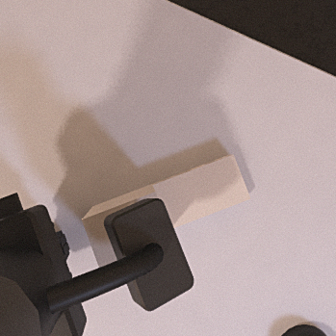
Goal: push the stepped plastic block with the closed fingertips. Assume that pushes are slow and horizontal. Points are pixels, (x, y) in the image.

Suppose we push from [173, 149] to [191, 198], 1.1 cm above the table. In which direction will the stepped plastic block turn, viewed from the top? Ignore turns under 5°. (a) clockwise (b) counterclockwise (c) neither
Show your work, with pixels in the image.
In the image, it goes mostly down.
The center of mass is at [145, 216].
The push's line passes right of the center of mass.
Pushing down, right of the center of mass, turns it clockwise.
Answer: a
